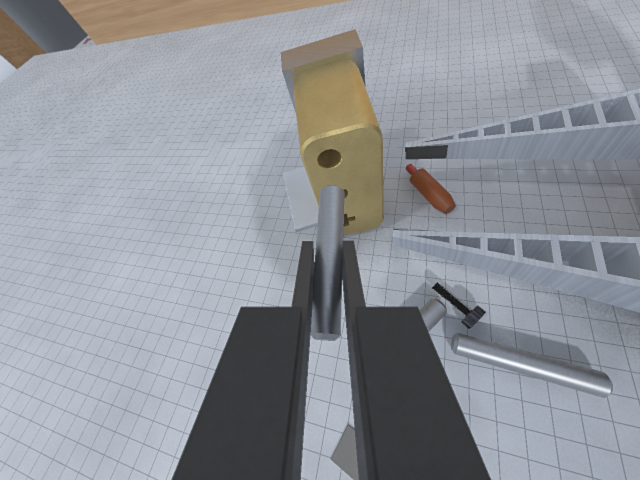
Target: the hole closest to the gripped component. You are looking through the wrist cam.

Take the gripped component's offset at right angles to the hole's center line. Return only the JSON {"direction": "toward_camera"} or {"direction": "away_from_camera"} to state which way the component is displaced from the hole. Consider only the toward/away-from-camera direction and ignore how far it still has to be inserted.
{"direction": "away_from_camera"}
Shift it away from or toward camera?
Toward
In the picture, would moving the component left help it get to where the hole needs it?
No
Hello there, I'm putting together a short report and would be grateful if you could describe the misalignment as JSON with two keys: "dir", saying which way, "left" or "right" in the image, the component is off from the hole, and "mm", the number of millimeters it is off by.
{"dir": "left", "mm": 1.3}
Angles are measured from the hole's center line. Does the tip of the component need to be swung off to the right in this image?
No.
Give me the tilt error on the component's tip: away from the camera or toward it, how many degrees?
Toward the camera, 5°
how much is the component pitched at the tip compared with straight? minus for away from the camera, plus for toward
+5°
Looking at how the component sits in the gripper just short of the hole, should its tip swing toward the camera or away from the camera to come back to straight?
Its tip should swing 5° away from the camera.
